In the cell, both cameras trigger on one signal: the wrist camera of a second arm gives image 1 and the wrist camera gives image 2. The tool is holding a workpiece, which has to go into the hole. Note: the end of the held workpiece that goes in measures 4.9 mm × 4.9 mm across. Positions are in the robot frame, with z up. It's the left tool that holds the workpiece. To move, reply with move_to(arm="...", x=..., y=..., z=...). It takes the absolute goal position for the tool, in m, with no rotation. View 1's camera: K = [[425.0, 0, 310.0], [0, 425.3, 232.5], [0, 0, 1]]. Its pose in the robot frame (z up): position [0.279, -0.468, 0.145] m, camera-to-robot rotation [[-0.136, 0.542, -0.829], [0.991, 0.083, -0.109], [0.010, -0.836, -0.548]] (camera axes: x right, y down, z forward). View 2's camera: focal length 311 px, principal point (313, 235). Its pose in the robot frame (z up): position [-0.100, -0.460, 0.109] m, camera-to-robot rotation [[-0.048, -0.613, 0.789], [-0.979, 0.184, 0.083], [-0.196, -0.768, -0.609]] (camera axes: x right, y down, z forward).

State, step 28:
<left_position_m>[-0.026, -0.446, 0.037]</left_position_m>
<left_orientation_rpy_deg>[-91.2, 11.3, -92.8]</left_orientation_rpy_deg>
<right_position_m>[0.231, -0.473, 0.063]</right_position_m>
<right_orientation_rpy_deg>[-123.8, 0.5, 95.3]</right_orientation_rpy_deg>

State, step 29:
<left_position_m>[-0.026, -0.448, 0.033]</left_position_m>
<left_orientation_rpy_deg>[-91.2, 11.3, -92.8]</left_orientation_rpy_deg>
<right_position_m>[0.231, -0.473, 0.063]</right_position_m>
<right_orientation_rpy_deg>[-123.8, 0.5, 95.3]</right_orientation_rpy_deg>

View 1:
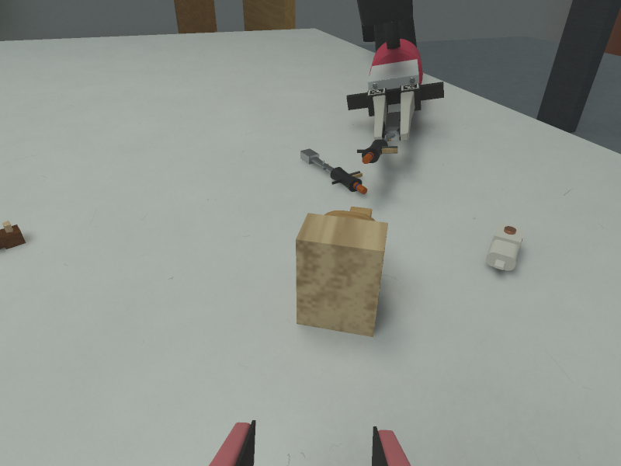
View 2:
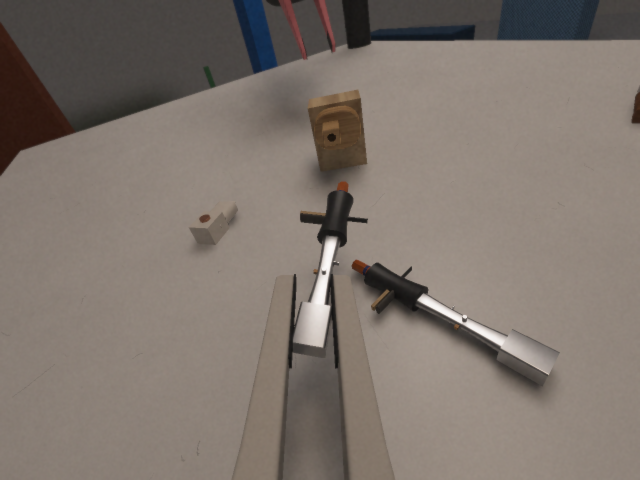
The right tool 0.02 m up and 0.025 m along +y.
move_to(arm="right", x=0.231, y=-0.448, z=0.083)
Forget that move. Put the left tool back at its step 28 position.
move_to(arm="left", x=-0.026, y=-0.446, z=0.037)
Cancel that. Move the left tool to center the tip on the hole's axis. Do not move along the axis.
move_to(arm="left", x=-0.026, y=-0.443, z=0.031)
